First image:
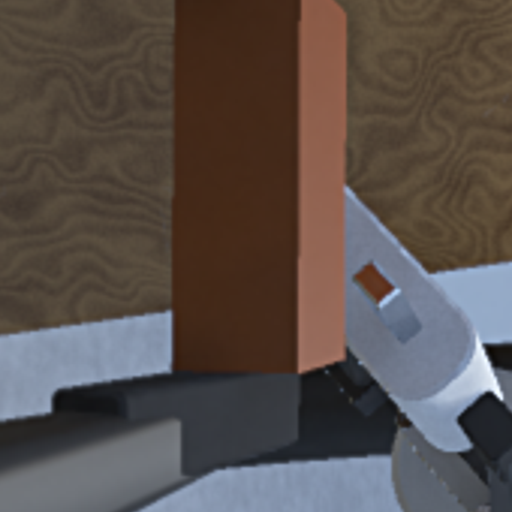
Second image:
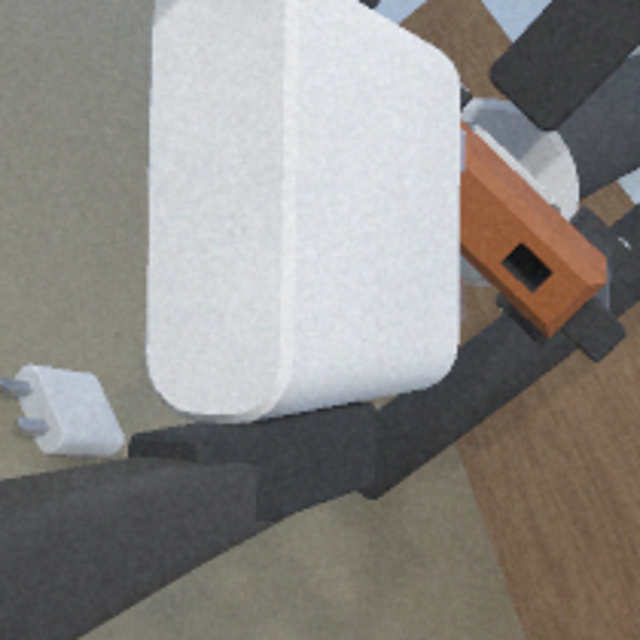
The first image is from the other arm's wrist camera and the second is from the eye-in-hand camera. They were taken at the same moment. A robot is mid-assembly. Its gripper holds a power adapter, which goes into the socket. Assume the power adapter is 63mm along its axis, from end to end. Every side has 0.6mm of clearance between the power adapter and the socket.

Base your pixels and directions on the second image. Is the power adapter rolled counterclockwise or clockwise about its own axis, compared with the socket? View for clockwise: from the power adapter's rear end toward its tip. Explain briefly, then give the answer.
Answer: Across its tip, its midline runs from [452, 321] to [454, 132]
Matched to the socket, that would run from [515, 295] to [394, 161]
So it's rolled about 44° clockwise
Answer: Clockwise
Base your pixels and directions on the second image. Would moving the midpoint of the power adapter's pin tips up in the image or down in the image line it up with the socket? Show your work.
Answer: Tip at [453, 226], socket at [478, 221]
Gap along the axis ≈ 15.5 mm
Pushed straight in, it lands at [466, 209]
Its miss has a component of 11.1 px up in the image
Scale that way ≈ 6.02 px/mm
Offset = 11.1 / 6.02 = 1.8 mm
Answer: Down
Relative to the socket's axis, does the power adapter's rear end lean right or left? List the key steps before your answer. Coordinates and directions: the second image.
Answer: Tip at [453, 226]
50 mm back along its center line: [285, 194]
If it were straight, that would be at [389, 309]
The difference has a component of 108.5 px left
At about 9.27 px/mm, that's 108.5 / 9.27 = 11.7 mm
Its rear end leans asin(11.7 / 50) = 14° that way, so its tip points right
Answer: Left
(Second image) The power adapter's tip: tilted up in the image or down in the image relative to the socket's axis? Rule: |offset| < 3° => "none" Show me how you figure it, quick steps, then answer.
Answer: Tip at [453, 226]
50 mm back along its center line: [285, 194]
If it were straight, that would be at [389, 309]
The difference has a component of 107.1 px up in the image
At about 9.31 px/mm, that's 107.1 / 9.31 = 11.5 mm
Its rear end leans asin(11.5 / 50) = 13° that way, so its tip points down in the image
Answer: Down
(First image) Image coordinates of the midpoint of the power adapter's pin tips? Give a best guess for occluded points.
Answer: [325, 227]
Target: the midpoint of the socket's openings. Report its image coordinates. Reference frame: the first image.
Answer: [293, 199]
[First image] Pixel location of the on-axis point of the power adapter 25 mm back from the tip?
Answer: [364, 286]
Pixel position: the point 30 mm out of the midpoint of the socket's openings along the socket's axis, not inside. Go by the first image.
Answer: [350, 214]
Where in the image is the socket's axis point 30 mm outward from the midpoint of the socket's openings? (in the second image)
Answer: [454, 258]
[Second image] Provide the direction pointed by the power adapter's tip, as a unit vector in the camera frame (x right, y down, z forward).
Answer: [0.37, 0.04, 0.93]
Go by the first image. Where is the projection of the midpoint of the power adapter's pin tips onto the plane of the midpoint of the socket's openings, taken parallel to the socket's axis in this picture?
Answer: [293, 221]
